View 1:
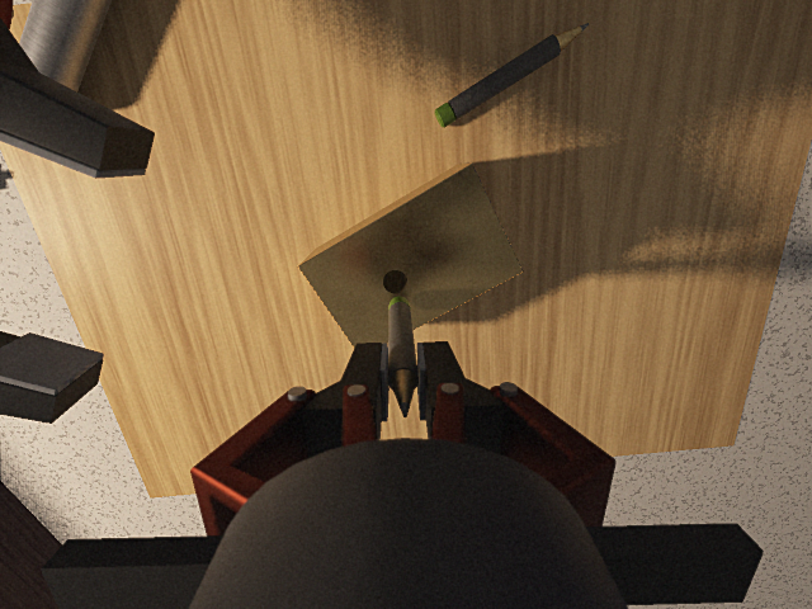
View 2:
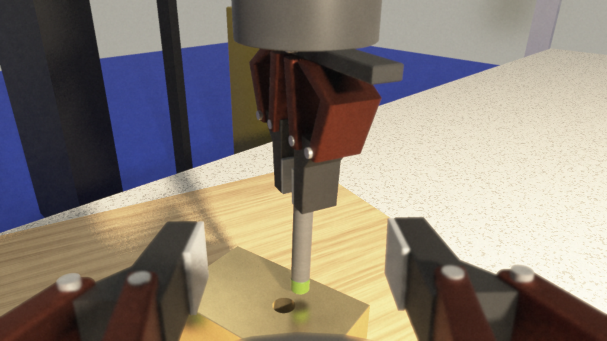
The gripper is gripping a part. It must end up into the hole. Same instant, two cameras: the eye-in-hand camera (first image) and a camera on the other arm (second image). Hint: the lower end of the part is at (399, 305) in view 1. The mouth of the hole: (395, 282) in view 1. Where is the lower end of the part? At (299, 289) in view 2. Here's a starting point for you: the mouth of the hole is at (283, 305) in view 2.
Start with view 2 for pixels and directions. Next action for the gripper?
Move the part 8.6 mm left and 6.2 mm towards the camera. Then push it straight in.
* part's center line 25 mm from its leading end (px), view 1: (400, 326)
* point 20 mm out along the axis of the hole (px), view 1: (394, 294)
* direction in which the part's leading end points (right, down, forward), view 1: [-0.04, -0.37, 0.93]
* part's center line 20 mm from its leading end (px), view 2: (301, 258)
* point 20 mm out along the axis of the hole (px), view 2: (283, 275)
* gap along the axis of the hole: 5.6 mm
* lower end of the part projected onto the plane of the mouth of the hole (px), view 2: (299, 297)
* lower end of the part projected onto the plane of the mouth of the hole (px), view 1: (399, 301)
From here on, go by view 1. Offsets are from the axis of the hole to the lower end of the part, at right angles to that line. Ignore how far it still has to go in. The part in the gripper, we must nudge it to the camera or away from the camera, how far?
To the camera, 10.4 mm.
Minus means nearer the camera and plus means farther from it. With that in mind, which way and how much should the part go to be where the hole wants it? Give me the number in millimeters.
-10.4 mm
